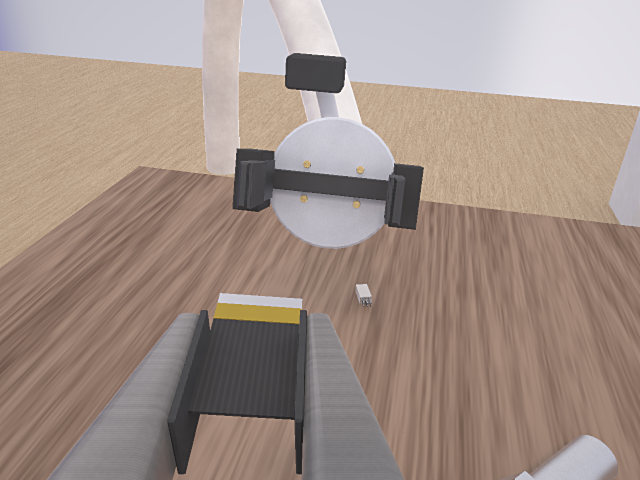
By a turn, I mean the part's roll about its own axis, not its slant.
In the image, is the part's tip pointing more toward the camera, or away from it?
away

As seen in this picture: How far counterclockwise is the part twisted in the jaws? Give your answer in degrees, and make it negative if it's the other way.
-5

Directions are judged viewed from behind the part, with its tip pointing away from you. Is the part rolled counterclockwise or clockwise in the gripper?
clockwise

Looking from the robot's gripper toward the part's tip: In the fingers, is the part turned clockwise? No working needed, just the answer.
yes
